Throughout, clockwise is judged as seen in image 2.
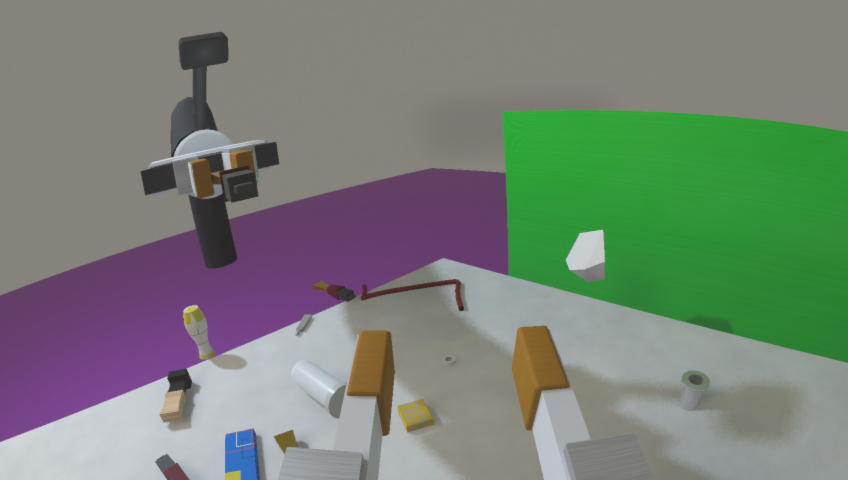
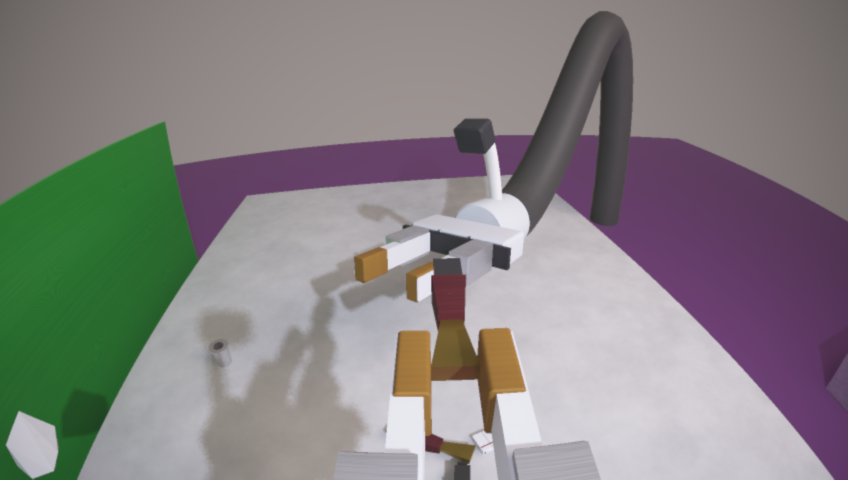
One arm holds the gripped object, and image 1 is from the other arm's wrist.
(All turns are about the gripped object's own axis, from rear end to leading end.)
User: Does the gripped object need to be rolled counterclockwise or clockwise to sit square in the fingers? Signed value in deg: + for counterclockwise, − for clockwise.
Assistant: 0
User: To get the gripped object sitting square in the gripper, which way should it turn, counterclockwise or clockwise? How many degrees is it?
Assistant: 0°
